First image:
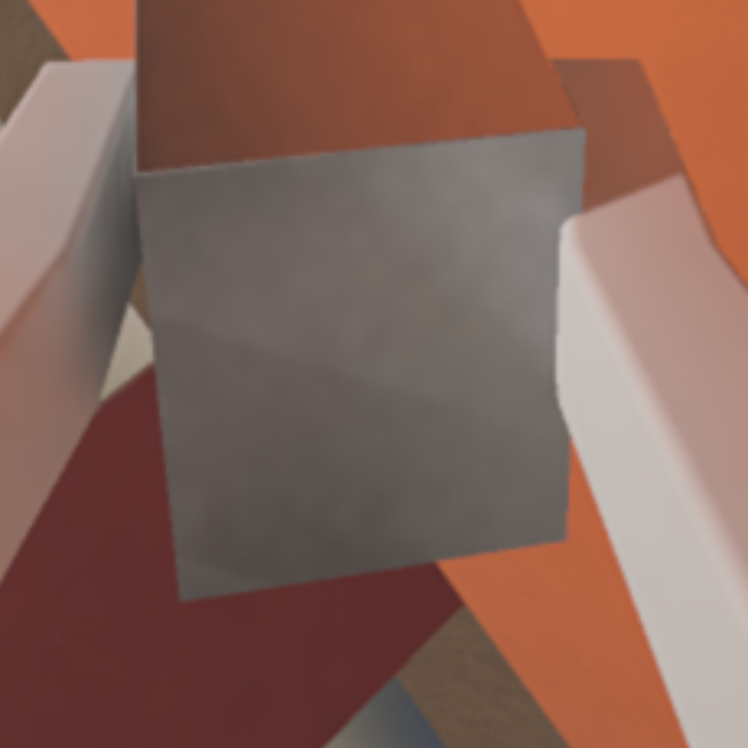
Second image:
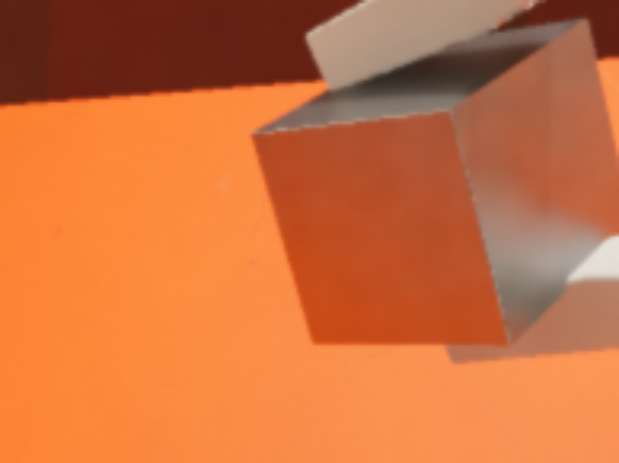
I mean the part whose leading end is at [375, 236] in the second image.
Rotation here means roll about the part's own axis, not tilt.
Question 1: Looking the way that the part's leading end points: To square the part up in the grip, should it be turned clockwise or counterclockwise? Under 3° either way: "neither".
Clockwise
